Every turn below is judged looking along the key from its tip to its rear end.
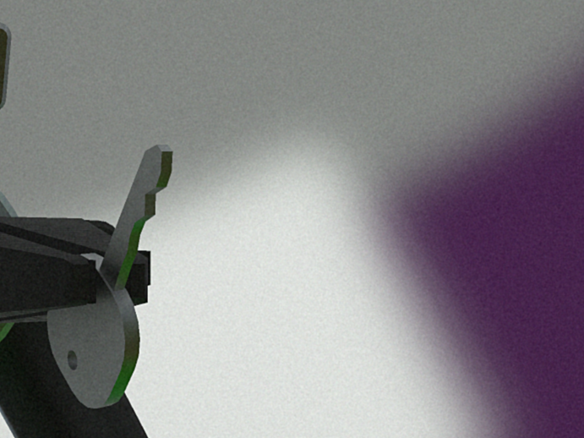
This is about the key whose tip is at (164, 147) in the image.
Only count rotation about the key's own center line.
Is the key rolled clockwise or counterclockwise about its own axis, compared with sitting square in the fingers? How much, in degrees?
Counterclockwise, 8°
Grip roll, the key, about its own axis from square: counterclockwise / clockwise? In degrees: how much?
Counterclockwise, 8°
